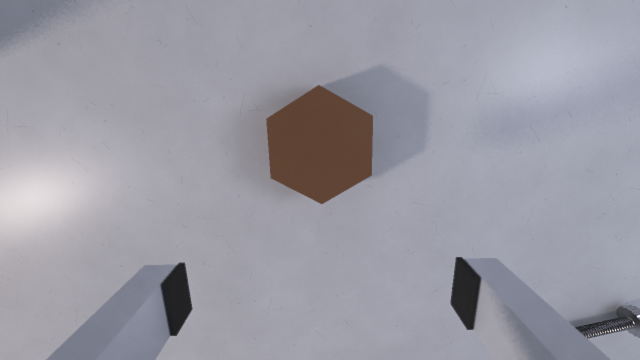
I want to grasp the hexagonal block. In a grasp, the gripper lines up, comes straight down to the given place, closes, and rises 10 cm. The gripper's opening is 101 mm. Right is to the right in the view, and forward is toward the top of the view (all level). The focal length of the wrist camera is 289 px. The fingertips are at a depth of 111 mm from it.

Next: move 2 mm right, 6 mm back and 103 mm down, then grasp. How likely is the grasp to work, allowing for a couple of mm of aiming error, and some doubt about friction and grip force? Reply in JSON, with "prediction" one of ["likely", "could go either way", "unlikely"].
{"prediction": "unlikely"}

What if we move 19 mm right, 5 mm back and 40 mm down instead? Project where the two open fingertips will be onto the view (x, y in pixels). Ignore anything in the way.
(259, 246) and (452, 242)

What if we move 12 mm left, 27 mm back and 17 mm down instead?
(185, 314) and (403, 309)

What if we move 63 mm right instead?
(352, 285) and (613, 279)
